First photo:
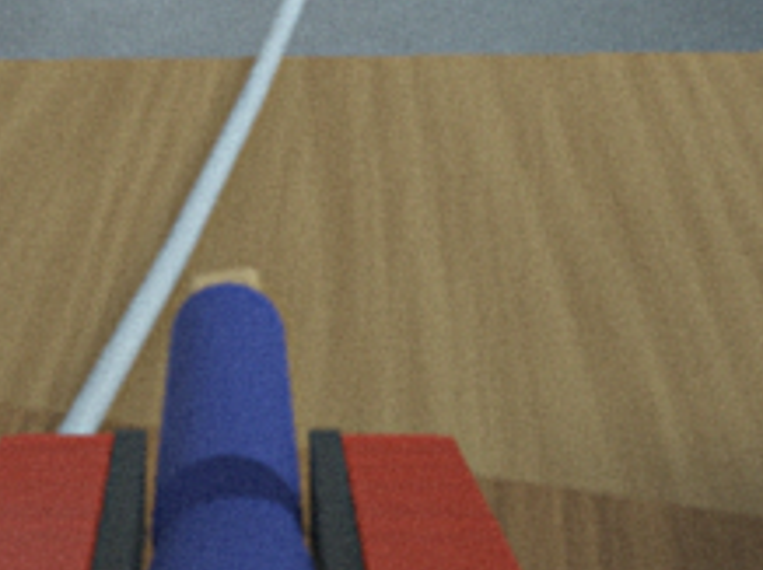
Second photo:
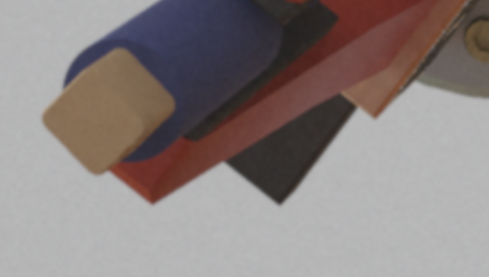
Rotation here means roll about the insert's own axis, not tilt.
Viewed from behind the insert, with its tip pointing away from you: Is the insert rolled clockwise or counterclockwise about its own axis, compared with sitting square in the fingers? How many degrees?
counterclockwise, 9°
